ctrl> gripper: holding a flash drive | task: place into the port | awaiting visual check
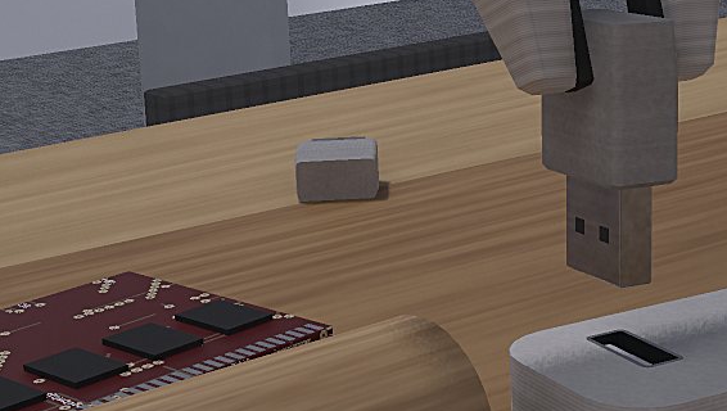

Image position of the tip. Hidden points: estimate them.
[608, 274]
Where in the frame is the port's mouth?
[633, 348]
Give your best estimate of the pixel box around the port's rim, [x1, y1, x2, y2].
[589, 331, 679, 366]
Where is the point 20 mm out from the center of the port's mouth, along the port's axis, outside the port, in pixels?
[630, 188]
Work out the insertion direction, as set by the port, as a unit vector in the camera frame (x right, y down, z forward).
[0.04, 0.98, 0.19]
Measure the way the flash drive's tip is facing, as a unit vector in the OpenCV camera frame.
[0.01, 0.99, 0.15]
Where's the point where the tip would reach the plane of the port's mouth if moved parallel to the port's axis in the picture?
[610, 360]
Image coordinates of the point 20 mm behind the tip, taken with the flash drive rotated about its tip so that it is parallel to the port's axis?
[604, 108]
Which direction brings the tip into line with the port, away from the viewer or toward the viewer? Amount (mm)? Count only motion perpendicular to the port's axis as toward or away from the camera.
4 mm away
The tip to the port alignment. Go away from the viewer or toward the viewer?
Away
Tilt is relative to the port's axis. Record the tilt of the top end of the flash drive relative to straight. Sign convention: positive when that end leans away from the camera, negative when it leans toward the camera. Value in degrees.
2°
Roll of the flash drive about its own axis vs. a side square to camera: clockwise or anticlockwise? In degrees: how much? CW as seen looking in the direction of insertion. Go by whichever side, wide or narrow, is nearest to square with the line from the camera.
32° anticlockwise
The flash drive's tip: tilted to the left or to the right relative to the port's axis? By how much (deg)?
1° left
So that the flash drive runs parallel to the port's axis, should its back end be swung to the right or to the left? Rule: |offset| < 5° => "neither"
neither
